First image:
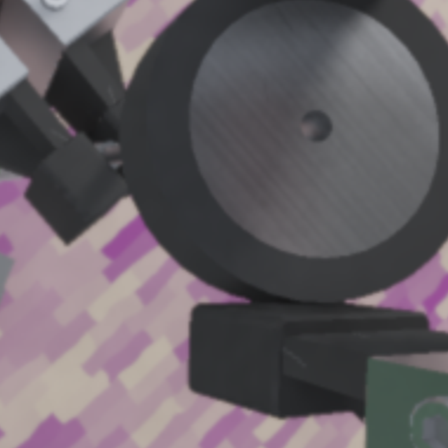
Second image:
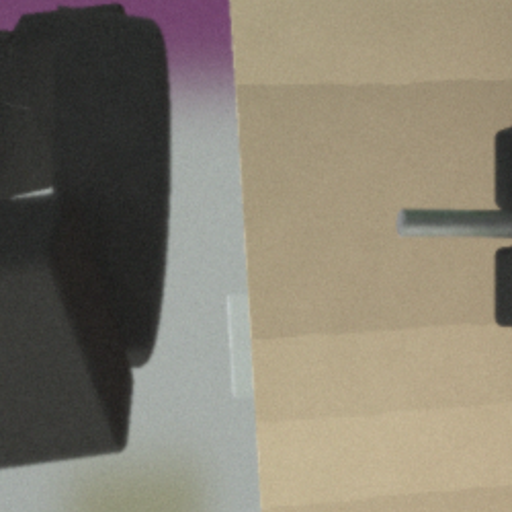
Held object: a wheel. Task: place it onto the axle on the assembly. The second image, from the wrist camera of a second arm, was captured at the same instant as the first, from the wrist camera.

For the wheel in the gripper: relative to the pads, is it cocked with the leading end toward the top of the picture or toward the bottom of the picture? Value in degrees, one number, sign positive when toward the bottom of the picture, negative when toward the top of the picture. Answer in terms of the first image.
7
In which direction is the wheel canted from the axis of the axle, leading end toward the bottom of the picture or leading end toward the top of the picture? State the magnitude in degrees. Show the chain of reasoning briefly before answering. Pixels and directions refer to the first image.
Leading end at [271, 145]
10 mm back along its center line: [313, 127]
If it were straight, that would be at [324, 139]
The difference has a component of 13.2 px toward the top of the picture
At about 8.65 px/mm, that's 13.2 / 8.65 = 1.5 mm
Its rear end leans asin(1.5 / 10) = 9° that way, so its leading end points toward the bottom of the picture
Answer: 9° down
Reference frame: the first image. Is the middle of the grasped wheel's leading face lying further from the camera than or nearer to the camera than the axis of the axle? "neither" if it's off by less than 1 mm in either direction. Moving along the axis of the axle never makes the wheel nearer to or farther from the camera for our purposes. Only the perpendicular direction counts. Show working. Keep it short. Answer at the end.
The first image: leading end at [271, 145], axle at [166, 147]
The second image: leading end at [148, 198], axle at [399, 222]
Let g be the gap along the axis, d the offset away from the first image's camera, and s the offset downward in the first image
s ≈ 1.8 mm
In the first image it looks 12.9 mm out along the axis: 0.48 g + 0.88 d - 0.01 s = 12.9
In the second image it looks 30.1 mm out along the axis: 0.97 g + 0.1 d + 0.23 s = 30.1
Solving: g = 30.8 mm, d = -2.1 mm
Answer: Nearer
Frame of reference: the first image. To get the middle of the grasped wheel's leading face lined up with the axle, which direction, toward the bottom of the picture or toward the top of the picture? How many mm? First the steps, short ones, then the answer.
Leading end at [271, 145], axle at [166, 147]
Gap along the axis ≈ 30.9 mm
Pushed straight on, it lands at [156, 159]
Its miss has a component of 11.0 px toward the bottom of the picture
Scale that way ≈ 6.14 px/mm
Offset = 11.0 / 6.14 = 1.8 mm
Answer: 1.8 mm up
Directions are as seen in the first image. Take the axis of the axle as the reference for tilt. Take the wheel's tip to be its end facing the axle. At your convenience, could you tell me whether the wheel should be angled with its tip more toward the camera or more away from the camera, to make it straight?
Toward
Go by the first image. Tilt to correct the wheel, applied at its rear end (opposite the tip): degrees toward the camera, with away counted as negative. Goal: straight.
-7°
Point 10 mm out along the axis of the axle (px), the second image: [320, 222]
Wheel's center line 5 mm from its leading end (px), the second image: [105, 196]
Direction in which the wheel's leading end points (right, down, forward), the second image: [0.95, 0.02, 0.32]
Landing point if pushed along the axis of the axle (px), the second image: [398, 202]
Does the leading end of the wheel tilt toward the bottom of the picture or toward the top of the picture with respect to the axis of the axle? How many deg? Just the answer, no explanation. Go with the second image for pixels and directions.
3° down
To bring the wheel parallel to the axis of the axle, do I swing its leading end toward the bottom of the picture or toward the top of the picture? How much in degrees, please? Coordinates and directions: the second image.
3° up
